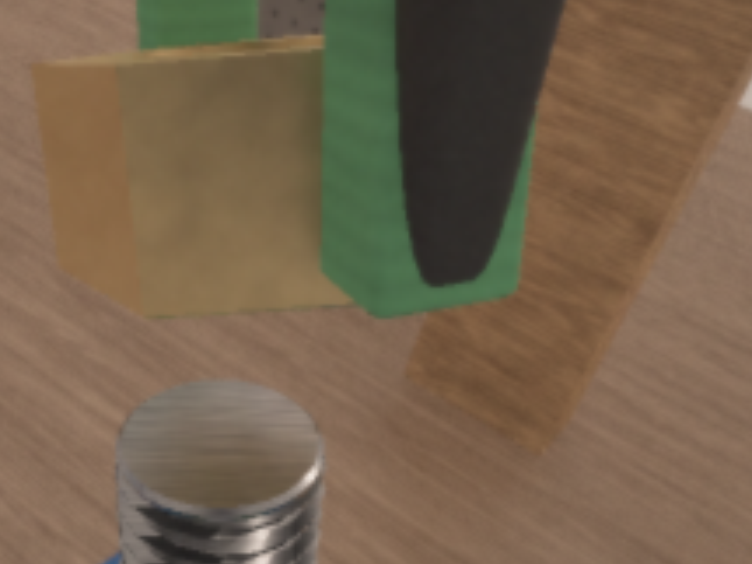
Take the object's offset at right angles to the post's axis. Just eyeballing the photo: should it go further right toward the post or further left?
It should go further left.

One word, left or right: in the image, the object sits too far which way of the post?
right

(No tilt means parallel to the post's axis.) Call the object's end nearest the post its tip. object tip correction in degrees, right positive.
-6.1

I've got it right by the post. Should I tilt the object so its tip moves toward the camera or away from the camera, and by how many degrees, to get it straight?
Tip away from the camera, 15.3°

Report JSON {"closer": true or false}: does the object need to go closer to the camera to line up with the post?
{"closer": true}

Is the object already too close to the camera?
No

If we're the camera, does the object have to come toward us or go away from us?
toward us
